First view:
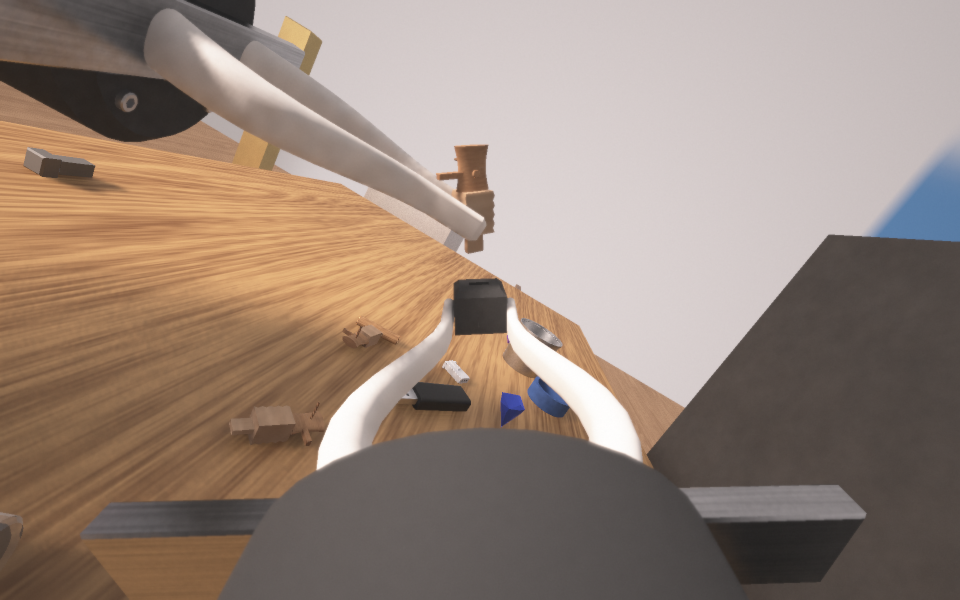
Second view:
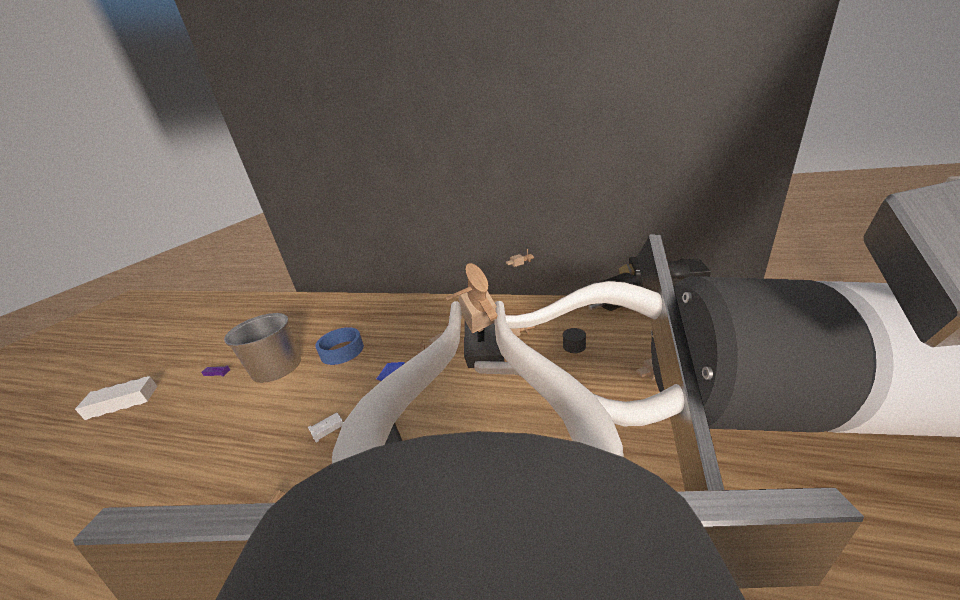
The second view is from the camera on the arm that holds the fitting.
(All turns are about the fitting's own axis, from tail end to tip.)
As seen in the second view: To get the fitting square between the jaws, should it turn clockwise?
yes
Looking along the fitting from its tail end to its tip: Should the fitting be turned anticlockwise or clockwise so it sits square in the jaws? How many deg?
27° clockwise
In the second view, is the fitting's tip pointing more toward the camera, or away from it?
away
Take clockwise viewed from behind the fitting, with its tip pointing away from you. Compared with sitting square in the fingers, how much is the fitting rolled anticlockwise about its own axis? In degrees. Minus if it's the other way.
+27
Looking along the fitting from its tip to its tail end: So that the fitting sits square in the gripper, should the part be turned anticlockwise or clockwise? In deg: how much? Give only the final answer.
27° anticlockwise
